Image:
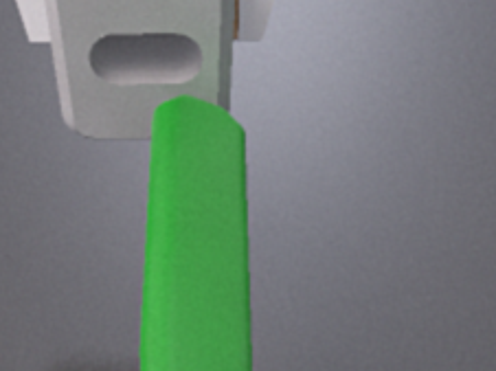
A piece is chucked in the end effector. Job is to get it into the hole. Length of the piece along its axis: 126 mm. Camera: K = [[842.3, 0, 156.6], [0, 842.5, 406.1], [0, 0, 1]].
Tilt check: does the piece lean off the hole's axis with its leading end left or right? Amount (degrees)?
0.0 deg

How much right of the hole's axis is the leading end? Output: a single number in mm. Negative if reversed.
8.9

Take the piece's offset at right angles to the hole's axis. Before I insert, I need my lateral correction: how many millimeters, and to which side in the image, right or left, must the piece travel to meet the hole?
8.9 mm, left

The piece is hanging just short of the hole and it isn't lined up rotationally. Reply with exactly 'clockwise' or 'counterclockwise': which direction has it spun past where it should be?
clockwise

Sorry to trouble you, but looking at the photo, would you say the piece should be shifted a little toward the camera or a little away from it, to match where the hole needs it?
toward

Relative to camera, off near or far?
Far

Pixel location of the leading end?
(199, 110)

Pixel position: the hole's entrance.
(145, 59)

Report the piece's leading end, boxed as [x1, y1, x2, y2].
[171, 94, 226, 126]

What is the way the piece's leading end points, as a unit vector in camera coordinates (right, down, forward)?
[0.03, -0.86, 0.52]

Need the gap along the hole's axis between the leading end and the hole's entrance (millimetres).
0.9

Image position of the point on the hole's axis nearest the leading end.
(145, 63)

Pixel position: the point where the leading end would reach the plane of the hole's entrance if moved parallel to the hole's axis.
(199, 107)

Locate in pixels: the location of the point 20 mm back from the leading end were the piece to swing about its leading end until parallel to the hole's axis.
(198, 198)
